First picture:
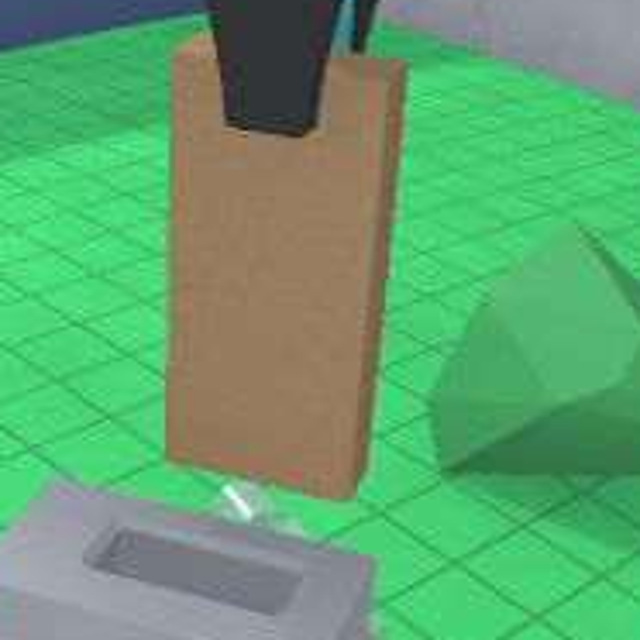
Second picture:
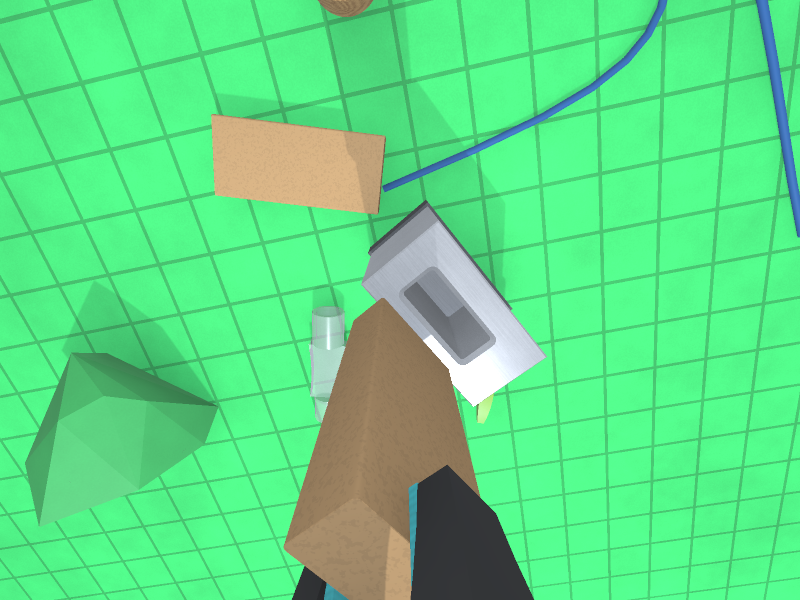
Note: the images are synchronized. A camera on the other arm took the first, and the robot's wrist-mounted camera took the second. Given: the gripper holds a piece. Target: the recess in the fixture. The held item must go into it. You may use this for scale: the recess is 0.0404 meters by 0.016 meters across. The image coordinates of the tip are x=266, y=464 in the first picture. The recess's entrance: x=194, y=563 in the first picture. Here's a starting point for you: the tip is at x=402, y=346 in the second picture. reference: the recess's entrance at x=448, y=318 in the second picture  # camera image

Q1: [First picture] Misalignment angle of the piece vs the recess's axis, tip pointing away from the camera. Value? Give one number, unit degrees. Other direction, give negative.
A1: 0

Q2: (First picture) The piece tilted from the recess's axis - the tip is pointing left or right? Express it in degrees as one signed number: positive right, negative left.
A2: 0

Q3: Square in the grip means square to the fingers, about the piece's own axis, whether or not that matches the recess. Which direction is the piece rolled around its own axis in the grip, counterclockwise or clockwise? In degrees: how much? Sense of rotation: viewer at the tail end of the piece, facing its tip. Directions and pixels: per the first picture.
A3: 0°

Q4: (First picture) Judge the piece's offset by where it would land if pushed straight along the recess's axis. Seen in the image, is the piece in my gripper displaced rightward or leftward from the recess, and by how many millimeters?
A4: Rightward, 14 mm

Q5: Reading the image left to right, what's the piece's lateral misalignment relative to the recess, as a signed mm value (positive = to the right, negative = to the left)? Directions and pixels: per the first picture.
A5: +14 mm

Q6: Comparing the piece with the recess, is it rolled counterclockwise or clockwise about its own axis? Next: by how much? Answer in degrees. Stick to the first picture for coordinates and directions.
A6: 0°

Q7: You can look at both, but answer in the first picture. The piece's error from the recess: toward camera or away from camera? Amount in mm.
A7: Away from camera, 14 mm.

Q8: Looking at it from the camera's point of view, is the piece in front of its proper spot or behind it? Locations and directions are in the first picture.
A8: behind

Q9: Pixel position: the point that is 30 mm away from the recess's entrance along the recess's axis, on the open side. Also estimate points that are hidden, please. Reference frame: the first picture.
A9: x=197, y=439

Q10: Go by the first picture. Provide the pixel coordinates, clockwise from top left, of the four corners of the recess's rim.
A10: x=121, y=519, x=300, y=565, x=274, y=610, x=89, y=561

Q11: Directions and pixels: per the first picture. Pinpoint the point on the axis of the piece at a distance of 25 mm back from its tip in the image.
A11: x=272, y=358

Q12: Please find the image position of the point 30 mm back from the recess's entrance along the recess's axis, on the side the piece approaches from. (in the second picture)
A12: x=459, y=351

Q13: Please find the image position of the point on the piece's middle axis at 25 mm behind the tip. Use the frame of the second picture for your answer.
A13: x=402, y=382

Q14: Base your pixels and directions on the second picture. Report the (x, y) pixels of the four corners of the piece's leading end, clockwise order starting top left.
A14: x=351, y=321, x=383, y=296, x=450, y=370, x=419, y=392

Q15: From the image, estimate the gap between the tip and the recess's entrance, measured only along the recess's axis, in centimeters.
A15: 1.6

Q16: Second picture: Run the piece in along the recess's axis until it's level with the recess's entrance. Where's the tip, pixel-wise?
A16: x=402, y=329

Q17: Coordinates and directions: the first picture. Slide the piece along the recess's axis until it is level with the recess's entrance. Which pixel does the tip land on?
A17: x=262, y=525
